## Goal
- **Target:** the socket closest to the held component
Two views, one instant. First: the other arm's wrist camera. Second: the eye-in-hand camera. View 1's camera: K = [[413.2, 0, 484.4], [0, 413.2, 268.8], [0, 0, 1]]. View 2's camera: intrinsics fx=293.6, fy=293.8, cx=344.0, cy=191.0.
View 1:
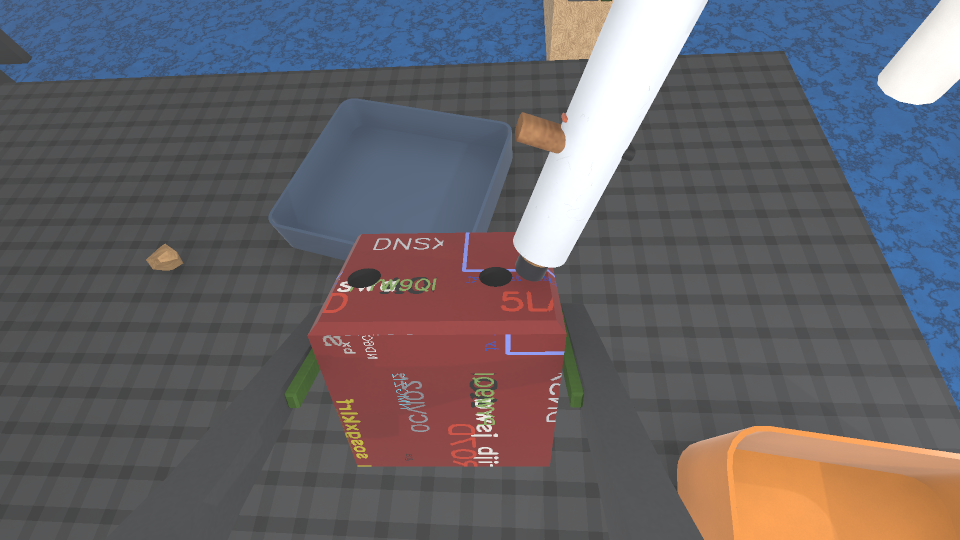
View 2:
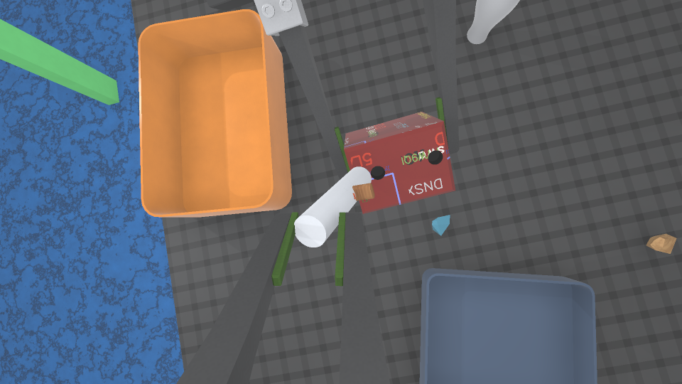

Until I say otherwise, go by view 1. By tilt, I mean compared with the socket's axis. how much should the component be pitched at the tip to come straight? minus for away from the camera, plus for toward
+3°
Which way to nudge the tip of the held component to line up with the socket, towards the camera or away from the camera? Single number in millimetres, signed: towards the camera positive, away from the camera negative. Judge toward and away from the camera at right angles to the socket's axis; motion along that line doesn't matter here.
-2.1
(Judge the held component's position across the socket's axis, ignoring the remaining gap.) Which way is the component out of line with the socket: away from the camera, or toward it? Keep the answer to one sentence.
It is out of line toward the camera.
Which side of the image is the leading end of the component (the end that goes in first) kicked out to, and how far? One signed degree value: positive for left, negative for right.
18°
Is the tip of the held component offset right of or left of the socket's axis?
Right
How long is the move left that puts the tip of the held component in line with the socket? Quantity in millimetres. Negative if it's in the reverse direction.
7.8
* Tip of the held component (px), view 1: (528, 271)
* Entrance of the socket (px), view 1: (495, 276)
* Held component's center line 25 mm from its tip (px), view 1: (574, 175)
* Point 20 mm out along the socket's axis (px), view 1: (494, 200)
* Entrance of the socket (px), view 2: (377, 172)
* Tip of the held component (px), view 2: (363, 174)
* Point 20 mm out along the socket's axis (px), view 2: (381, 184)
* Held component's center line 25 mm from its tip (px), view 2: (348, 190)
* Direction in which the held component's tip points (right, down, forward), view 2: [0.34, -0.35, 0.87]
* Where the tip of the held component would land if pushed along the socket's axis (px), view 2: (363, 172)
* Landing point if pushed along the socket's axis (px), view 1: (528, 282)
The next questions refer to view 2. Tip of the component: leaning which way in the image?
Right
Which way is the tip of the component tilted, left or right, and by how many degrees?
Right, 18 degrees
